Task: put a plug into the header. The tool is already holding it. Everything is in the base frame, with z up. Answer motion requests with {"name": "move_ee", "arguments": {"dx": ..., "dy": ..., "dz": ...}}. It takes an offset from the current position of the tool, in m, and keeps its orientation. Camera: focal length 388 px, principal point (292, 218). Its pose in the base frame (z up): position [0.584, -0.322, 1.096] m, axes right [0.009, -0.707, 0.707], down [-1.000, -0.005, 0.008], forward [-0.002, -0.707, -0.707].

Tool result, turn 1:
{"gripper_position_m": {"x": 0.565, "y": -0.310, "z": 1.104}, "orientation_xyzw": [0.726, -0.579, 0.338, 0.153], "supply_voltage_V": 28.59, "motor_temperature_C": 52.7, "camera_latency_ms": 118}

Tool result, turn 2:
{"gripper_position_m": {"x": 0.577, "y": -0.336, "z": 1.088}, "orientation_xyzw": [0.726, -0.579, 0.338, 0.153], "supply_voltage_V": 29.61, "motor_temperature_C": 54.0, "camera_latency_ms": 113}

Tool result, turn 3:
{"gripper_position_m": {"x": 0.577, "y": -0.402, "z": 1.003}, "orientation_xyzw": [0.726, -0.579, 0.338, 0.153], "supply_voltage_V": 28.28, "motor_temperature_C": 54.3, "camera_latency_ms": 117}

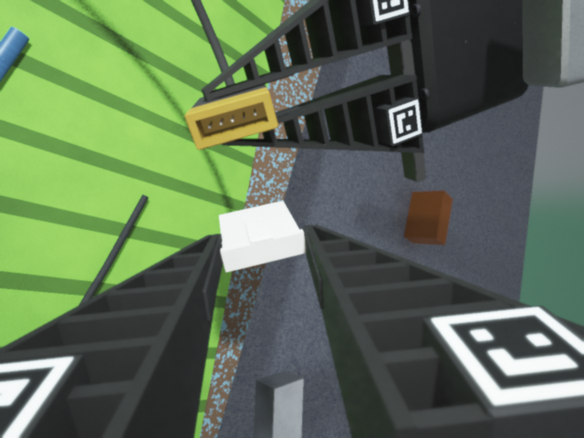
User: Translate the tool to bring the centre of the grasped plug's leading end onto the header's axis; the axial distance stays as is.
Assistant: {"name": "move_ee", "arguments": {"dx": 0.030, "dy": 0.014, "dz": 0.006}}
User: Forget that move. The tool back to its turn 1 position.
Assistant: {"name": "move_ee", "arguments": {"dx": -0.012, "dy": 0.092, "dz": 0.101}}
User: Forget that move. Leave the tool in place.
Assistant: {"name": "move_ee", "arguments": {"dx": 0.000, "dy": 0.000, "dz": 0.000}}
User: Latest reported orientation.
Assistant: [0.726, -0.579, 0.338, 0.153]
